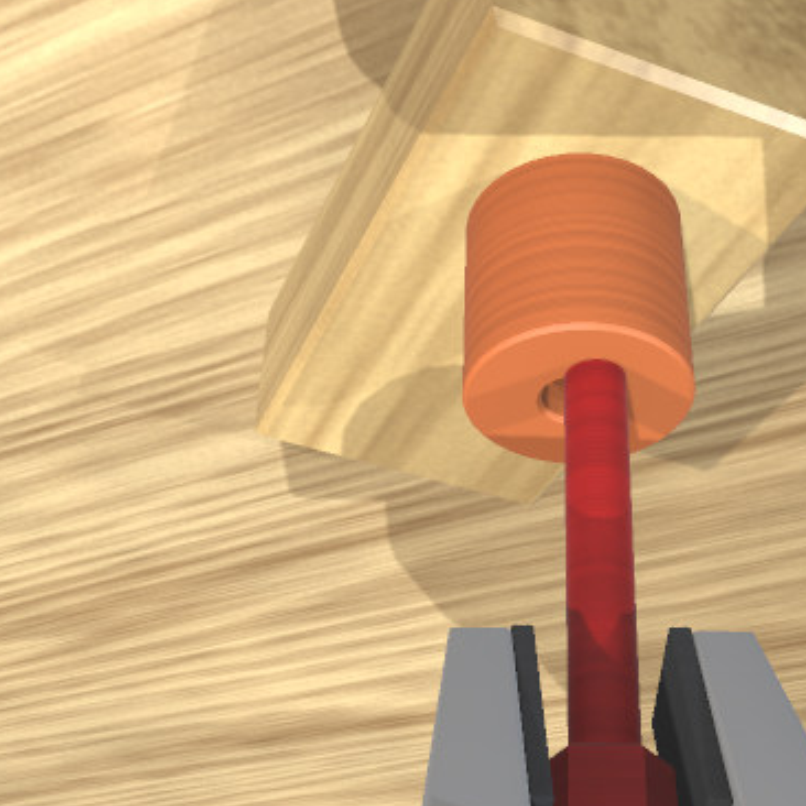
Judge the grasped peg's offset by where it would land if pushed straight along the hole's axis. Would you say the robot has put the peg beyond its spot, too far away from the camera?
No
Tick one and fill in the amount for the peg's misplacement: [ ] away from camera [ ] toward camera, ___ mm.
Toward camera, 3 mm
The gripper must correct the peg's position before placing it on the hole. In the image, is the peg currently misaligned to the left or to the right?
To the right
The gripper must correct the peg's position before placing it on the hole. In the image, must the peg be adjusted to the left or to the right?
To the left
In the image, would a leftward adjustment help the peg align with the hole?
Yes
